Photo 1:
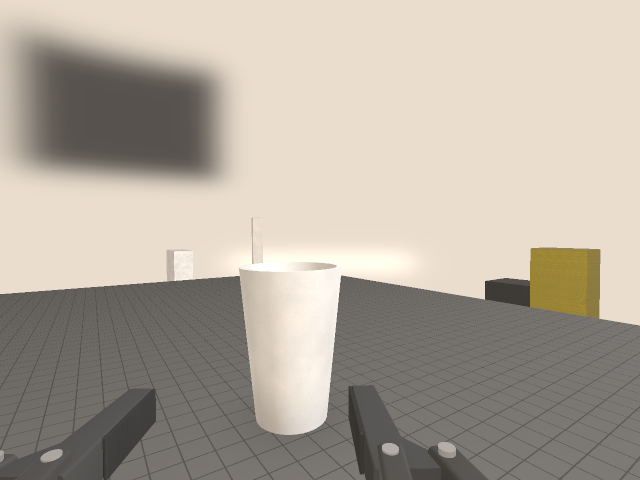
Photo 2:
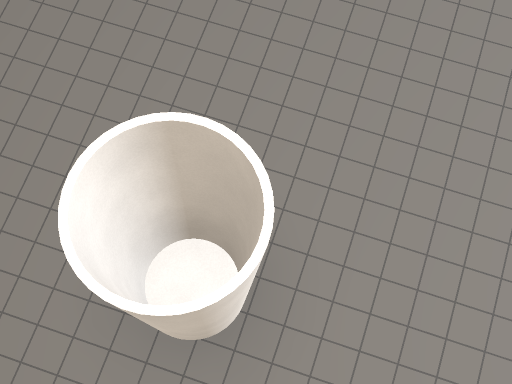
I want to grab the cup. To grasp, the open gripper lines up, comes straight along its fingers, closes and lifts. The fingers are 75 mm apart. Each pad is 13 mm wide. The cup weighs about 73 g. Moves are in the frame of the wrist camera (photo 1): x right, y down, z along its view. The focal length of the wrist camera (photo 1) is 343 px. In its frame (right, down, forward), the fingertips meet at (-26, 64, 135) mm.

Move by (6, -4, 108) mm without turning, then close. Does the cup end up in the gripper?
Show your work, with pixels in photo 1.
Open fingertips: (237, 325) and (343, 324)
Their height above the table: 70 mm
Way in: clear.
The fingers overlap it by 23 mm from their tips.
Width at the pads: 62 mm
Once gripped, the pads press on it about 20° from head-on.
Weight: about 73 g
Center of mass: (291, 342)
The pads can hold that.
Answer: Yes.

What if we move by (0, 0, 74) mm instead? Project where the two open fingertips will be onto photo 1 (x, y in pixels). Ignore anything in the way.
(214, 345) and (338, 344)

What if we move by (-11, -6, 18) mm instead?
(151, 370) and (320, 368)

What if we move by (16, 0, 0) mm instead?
(197, 405) and (389, 401)

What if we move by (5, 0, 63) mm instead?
(217, 352) and (348, 350)

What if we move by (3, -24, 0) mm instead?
(164, 341) and (356, 339)

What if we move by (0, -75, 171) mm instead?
(248, 227) and (332, 227)

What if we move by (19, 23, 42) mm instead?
(232, 410) and (378, 408)

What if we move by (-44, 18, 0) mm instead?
(43, 449) and (237, 446)
